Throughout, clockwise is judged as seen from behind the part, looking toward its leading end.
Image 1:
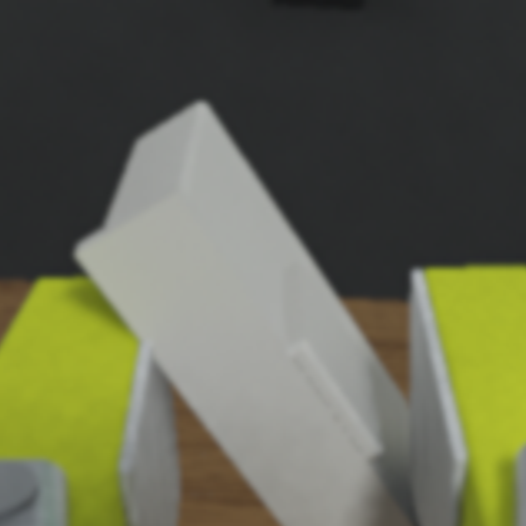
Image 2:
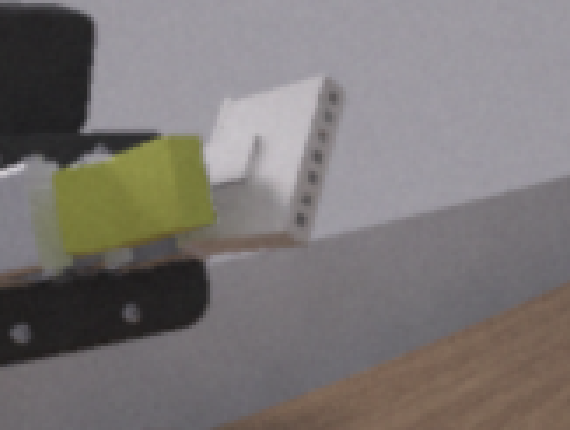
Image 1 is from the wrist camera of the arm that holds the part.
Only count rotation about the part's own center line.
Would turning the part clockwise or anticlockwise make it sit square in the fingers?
clockwise
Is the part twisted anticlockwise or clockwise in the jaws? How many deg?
anticlockwise, 31°
